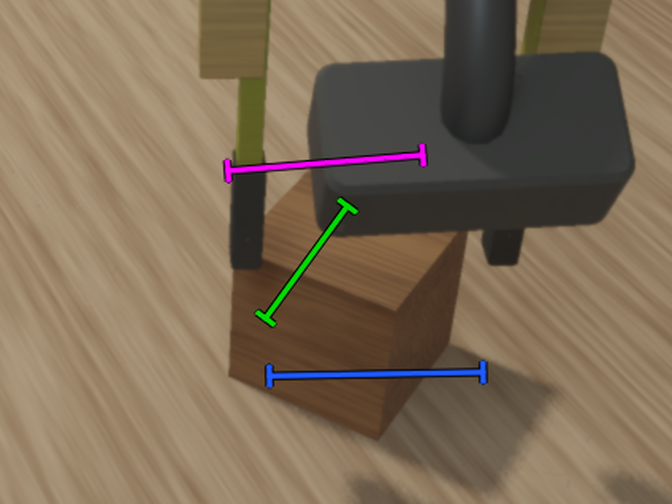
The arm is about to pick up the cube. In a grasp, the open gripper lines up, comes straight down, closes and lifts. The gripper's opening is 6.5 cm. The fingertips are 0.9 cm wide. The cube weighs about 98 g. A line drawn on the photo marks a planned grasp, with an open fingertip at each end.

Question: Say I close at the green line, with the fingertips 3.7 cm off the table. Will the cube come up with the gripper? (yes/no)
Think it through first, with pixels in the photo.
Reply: Open fingertips: (265, 318) and (347, 206)
Way in: clear.
The fingers overlap it by 1.8 cm from their tips.
Width at the pads: 5.5 cm
Once gripped, the pads press on it about 5° from head-on.
Weight: about 98 g
Center of mass: (347, 297), 1.5 cm horizontally from the middle of where it's gripped
The pads can hold that.
Answer: yes
